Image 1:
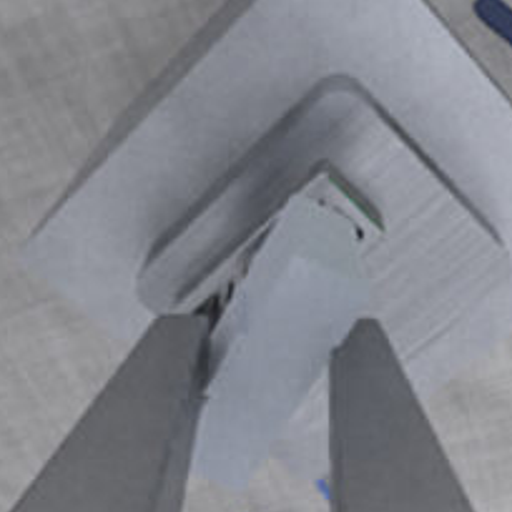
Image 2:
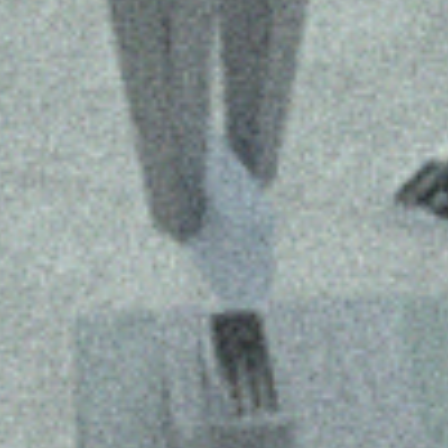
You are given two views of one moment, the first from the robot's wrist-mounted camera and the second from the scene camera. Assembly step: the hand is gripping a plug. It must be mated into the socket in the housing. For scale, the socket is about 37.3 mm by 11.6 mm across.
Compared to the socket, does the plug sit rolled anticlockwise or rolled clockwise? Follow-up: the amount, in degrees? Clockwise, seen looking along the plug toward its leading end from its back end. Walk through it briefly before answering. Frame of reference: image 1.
Across its leading end, its midline runs from (238, 286) to (300, 314)
Matched to the socket, that would run from (244, 279) to (294, 321)
So it's rolled about 17° anticlockwise
Final answer: 17 degrees anticlockwise
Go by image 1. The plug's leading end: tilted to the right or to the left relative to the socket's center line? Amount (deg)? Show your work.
Leading end at (269, 300)
20 mm back along its center line: (265, 373)
If it were straight, that would be at (262, 370)
The difference has a component of 3.6 px to the right
At about 7.33 px/mm, that's 3.6 / 7.33 = 0.5 mm
Its back end leans asin(0.5 / 20) = 1° that way, so its leading end points to the left
Final answer: 1 degree left
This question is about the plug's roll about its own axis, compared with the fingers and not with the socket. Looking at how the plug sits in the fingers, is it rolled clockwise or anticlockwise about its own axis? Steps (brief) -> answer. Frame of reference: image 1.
Across its leading end, its midline runs from (238, 286) to (300, 314)
Square in the fingers, that would run from (234, 300) to (304, 300)
So it's rolled about 28° clockwise
Final answer: clockwise
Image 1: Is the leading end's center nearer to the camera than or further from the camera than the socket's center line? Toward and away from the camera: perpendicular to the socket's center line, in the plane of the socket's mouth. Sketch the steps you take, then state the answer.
Image 1: leading end at (269, 300), socket at (273, 277)
Image 2: leading end at (216, 258), socket at (243, 362)
Let g be the gap along the axis, d the offset away from image 1's camera, and s the offset to the right in image 1
s ≈ -0.3 mm
In image 1 it looks 3.7 mm out along the axis: 0.46 g + 0.89 d = 3.7
In image 2 it looks 22.1 mm out along the axis: 0.8 g - 0.42 d + 0.43 s = 22.1
Solving: g = 23.6 mm, d = -8.0 mm
Final answer: nearer
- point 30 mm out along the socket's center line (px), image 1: (265, 365)
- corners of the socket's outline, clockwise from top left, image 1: (184, 318), (323, 191), (367, 234), (229, 354)
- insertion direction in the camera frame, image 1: [-0.03, -0.50, 0.87]
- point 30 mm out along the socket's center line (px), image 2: (244, 249)
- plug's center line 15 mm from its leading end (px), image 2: (218, 201)
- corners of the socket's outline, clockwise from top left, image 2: (208, 313), (260, 310), (279, 413), (225, 416)
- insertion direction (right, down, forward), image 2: [0.01, 0.84, 0.54]
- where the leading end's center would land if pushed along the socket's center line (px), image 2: (216, 347)
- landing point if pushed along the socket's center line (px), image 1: (275, 238)
